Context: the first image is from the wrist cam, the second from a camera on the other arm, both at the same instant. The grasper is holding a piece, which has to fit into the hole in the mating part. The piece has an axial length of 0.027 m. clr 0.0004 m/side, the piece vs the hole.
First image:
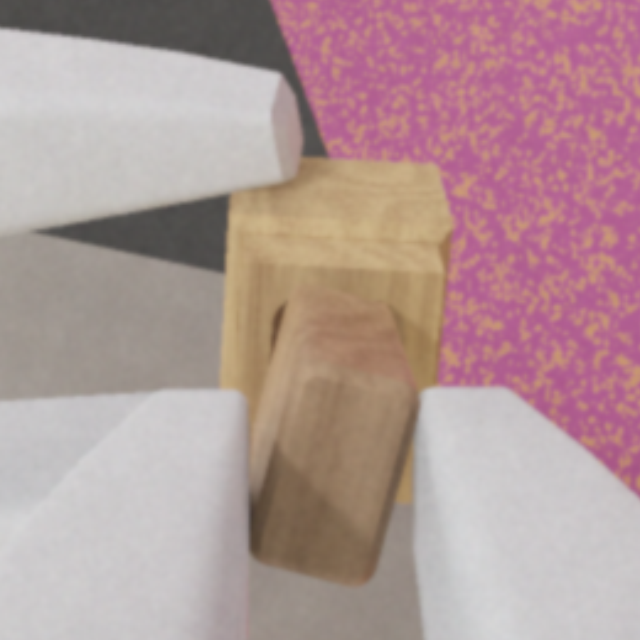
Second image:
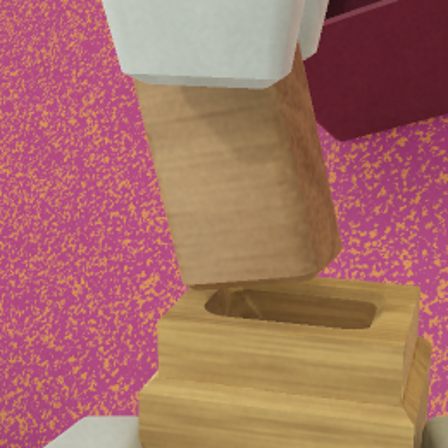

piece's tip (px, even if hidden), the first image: (322, 372)

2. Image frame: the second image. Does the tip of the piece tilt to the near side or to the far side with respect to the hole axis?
near side

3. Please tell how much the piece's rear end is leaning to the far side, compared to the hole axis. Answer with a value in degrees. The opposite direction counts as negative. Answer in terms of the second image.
3
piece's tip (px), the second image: (264, 273)
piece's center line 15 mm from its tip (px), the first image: (328, 426)
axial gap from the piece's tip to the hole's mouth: 3.2 mm
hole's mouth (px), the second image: (296, 302)

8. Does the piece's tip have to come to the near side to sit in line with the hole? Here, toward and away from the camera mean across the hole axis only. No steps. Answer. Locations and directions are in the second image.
no
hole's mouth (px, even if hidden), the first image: (334, 386)

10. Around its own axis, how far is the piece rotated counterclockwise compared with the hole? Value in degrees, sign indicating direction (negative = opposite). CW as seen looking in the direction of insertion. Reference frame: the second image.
-12
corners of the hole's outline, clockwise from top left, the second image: (234, 280), (380, 294), (367, 327), (208, 311)
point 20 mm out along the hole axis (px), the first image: (342, 518)

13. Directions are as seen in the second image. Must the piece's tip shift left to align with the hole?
no

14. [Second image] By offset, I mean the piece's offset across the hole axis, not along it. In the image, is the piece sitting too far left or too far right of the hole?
Left

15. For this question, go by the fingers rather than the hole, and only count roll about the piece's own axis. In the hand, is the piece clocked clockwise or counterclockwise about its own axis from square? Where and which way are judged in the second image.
clockwise
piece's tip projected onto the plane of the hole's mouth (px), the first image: (321, 354)

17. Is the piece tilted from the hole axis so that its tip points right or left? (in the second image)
right
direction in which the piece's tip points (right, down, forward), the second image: [0.22, 0.96, 0.18]
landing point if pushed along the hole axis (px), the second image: (263, 303)
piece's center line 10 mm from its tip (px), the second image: (243, 180)
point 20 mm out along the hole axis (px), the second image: (302, 111)
